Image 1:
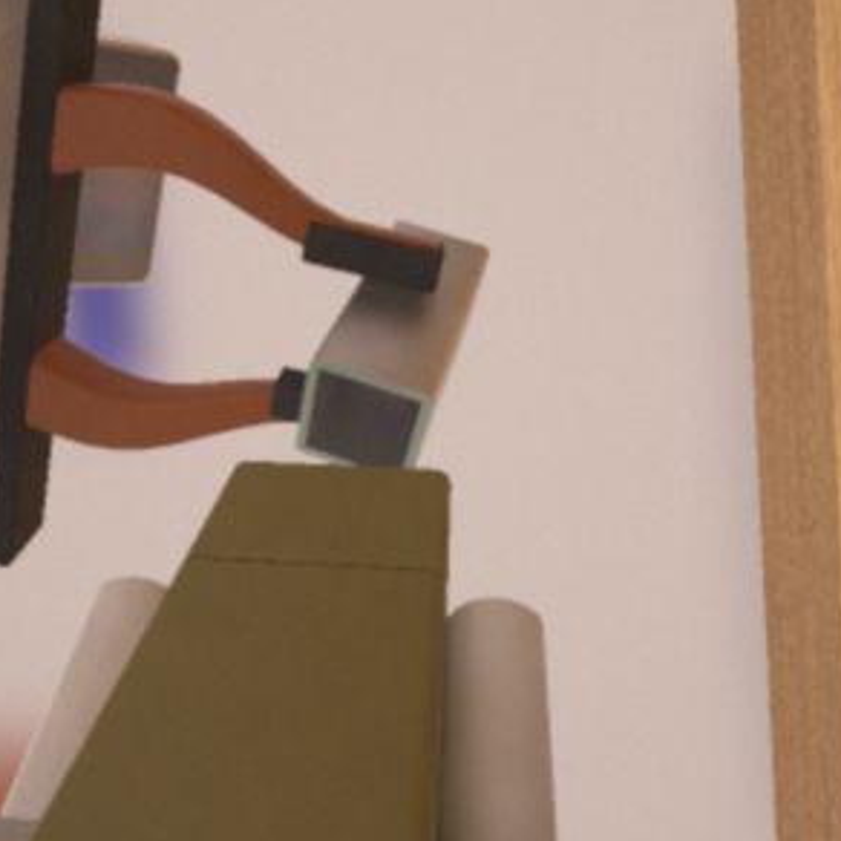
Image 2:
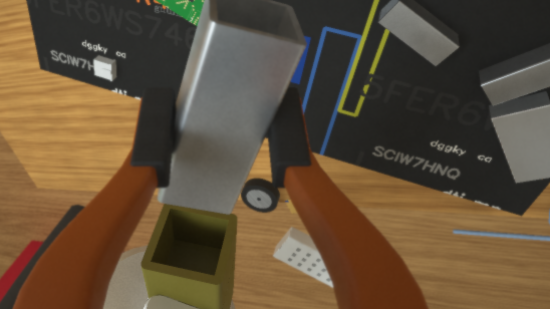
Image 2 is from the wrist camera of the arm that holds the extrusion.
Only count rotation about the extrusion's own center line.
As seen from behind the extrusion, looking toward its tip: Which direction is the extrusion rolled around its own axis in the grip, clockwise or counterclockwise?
counterclockwise

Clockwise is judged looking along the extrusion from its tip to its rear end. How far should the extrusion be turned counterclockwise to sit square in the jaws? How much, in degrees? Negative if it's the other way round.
+2.0

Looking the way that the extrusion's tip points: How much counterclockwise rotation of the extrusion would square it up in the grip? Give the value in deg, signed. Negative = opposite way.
-2.0
